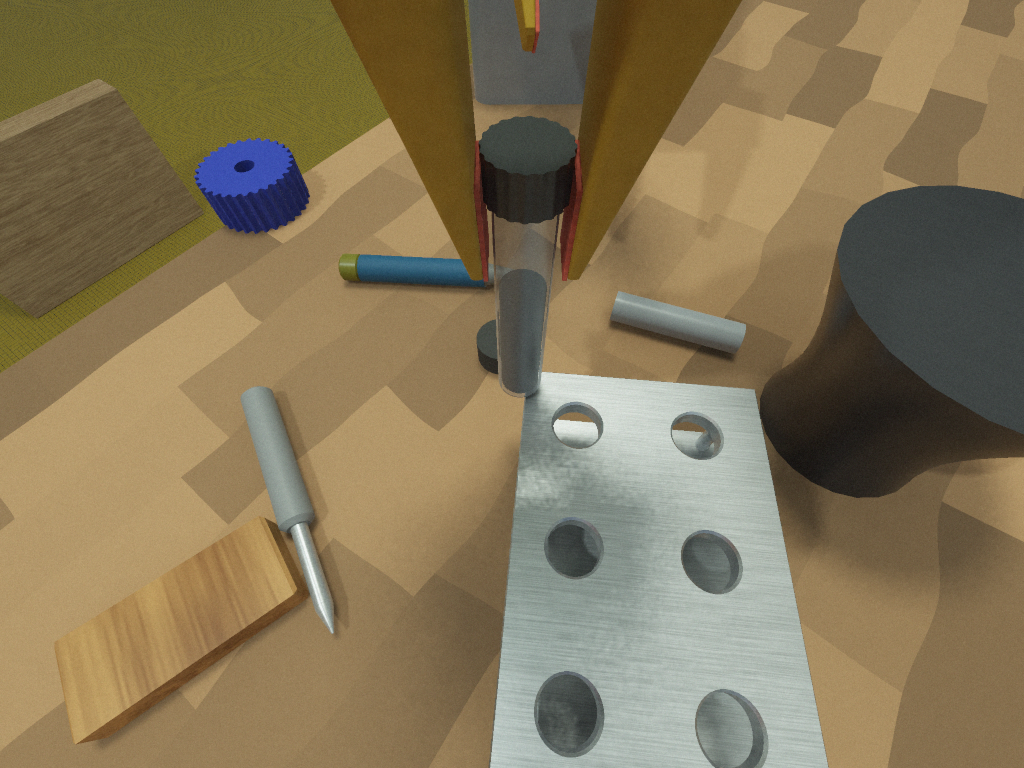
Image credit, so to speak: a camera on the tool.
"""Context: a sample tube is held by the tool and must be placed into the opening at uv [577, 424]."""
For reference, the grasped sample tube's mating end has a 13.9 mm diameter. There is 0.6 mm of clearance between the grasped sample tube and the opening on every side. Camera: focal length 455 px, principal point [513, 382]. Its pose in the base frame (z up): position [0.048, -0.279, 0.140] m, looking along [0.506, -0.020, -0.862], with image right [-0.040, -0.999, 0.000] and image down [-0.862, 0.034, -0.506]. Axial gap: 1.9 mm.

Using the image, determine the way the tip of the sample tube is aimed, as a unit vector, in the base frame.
[0.00, 0.01, -1.00]
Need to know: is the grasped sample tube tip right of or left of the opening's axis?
left
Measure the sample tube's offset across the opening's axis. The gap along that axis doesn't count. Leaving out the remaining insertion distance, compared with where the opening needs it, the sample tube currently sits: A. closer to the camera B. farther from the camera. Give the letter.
B
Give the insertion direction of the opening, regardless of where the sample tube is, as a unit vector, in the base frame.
[0.00, 0.00, -1.00]
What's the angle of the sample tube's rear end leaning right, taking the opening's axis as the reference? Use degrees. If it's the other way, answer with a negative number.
0
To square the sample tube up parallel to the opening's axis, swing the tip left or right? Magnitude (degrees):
0°
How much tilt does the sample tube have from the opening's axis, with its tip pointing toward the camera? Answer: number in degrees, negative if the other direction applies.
0
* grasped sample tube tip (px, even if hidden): [519, 380]
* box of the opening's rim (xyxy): [553, 403, 601, 446]
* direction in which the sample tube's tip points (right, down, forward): [-0.01, 0.50, 0.86]
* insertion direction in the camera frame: [0.00, 0.51, 0.86]
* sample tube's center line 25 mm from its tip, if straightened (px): [520, 335]
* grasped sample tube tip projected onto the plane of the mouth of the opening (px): [519, 383]
